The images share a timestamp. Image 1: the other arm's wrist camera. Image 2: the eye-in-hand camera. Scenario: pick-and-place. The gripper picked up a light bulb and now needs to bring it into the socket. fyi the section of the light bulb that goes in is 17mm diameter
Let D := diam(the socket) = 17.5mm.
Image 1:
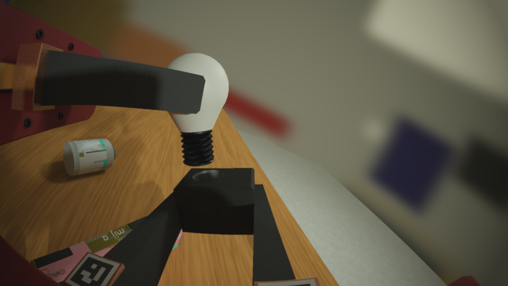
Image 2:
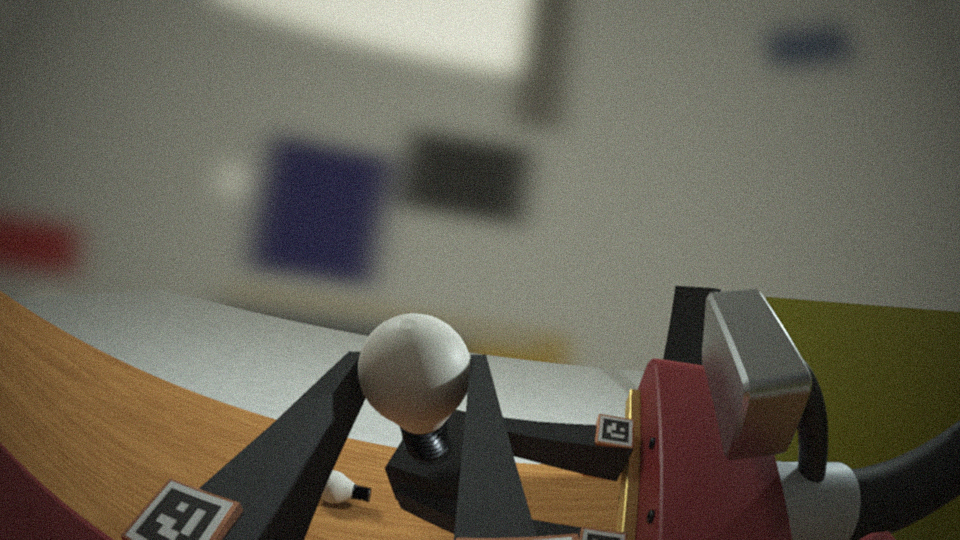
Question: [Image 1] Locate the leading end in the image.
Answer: [198, 161]
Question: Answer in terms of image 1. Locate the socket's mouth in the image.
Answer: [208, 175]
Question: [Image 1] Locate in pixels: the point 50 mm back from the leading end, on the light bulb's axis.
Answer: [193, 63]
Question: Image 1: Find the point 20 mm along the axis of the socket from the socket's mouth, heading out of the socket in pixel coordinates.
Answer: [205, 139]
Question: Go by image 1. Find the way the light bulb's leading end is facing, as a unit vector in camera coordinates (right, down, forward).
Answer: [0.02, 0.97, 0.23]
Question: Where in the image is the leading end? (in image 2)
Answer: [426, 444]
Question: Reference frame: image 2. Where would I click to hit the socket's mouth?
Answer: [430, 447]
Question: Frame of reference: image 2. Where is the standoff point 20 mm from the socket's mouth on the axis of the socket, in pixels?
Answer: [425, 415]
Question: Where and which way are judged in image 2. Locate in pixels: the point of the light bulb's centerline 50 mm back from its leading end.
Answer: [410, 338]
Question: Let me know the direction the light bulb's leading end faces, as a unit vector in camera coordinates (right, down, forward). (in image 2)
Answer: [0.01, 0.89, 0.45]
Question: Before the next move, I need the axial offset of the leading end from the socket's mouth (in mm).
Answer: 8.4 mm
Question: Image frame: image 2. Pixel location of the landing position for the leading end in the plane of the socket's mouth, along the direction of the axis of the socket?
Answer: [429, 457]
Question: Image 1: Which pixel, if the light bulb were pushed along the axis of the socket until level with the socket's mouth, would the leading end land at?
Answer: [200, 176]
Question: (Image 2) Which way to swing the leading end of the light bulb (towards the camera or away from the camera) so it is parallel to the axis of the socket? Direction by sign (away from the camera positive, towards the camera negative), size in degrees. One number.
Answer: 0
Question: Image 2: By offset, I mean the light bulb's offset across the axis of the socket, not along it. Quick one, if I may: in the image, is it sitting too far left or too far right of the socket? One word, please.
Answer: left
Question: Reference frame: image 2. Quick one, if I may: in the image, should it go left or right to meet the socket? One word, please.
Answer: right
